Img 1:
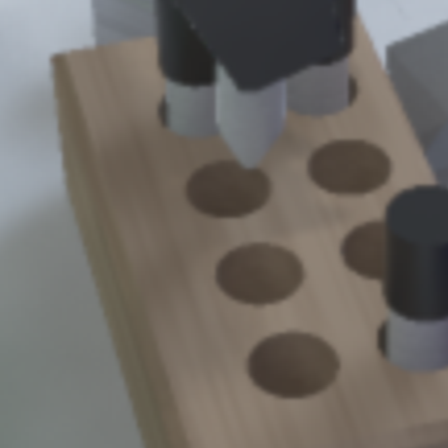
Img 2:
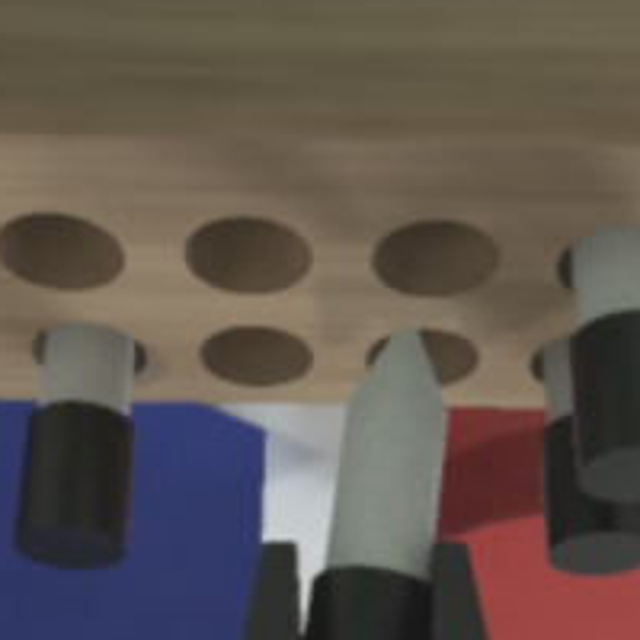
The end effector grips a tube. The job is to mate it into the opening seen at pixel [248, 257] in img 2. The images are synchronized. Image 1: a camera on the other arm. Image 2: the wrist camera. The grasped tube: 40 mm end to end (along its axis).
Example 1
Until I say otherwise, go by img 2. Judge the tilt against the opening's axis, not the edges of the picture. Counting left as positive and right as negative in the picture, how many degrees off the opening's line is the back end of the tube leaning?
7.0°

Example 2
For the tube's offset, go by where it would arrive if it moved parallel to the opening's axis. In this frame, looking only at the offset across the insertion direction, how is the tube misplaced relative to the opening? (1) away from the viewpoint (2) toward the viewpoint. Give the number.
1

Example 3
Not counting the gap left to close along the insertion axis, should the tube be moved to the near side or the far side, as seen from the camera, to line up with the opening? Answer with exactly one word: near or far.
near

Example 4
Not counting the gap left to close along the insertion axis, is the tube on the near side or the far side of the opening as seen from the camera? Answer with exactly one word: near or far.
far

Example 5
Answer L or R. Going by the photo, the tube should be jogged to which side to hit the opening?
L

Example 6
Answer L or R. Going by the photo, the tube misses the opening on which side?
R
